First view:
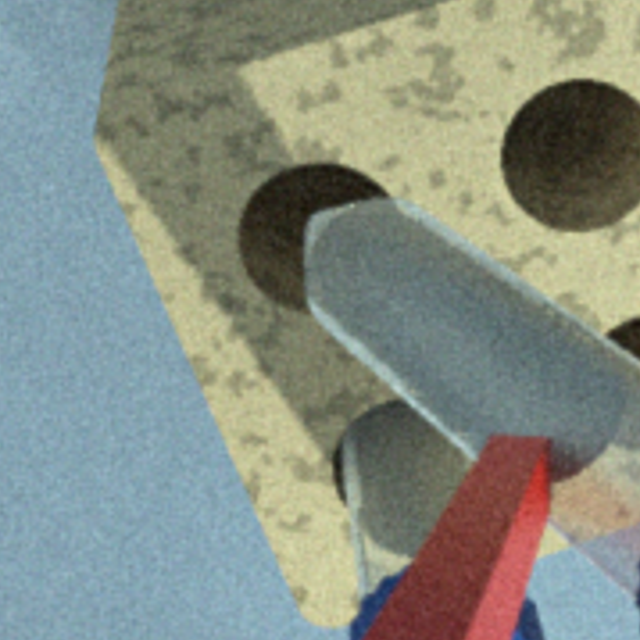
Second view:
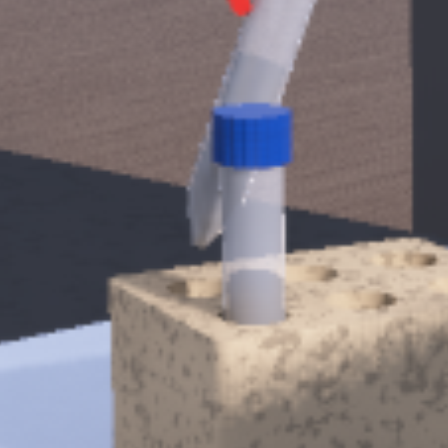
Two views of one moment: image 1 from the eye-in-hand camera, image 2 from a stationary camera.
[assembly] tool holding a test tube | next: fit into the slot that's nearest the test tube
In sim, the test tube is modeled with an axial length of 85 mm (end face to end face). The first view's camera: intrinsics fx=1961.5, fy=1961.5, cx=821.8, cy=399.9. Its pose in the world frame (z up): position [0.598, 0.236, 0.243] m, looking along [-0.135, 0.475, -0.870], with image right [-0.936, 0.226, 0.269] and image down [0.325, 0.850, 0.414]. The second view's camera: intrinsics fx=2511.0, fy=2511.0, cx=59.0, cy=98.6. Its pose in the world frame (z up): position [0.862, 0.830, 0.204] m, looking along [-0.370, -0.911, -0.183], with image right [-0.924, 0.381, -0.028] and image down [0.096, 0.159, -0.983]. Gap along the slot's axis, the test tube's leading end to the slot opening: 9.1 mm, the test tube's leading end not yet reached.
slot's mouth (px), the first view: (322, 240)
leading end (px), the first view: (323, 228)
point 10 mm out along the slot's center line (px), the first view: (327, 275)
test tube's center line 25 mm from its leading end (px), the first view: (436, 317)
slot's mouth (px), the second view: (201, 287)
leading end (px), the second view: (198, 246)
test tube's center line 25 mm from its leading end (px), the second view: (231, 148)
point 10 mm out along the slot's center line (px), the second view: (201, 246)
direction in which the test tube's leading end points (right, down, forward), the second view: [-0.31, 0.94, 0.15]
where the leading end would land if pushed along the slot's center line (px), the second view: (198, 282)
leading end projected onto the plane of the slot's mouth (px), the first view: (319, 198)
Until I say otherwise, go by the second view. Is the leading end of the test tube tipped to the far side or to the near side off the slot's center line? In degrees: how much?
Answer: 3° to the near side
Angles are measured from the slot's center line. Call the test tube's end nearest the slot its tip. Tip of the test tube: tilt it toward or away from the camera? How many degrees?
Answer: Away, 3°
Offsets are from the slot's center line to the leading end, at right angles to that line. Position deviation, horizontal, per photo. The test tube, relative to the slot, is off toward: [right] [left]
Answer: Left
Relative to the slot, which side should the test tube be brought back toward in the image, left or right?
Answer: Right
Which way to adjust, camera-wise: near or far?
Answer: Near.
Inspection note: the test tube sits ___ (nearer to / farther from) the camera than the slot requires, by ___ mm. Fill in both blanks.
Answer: Farther from, 4 mm
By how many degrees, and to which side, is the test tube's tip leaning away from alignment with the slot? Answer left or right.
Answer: 20 degrees, left
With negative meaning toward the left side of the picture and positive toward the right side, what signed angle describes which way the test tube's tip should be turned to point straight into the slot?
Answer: +20°
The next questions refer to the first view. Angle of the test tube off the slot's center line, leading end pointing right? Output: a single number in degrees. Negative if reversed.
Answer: -20
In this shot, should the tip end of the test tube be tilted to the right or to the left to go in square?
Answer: It should be tilted to the right.
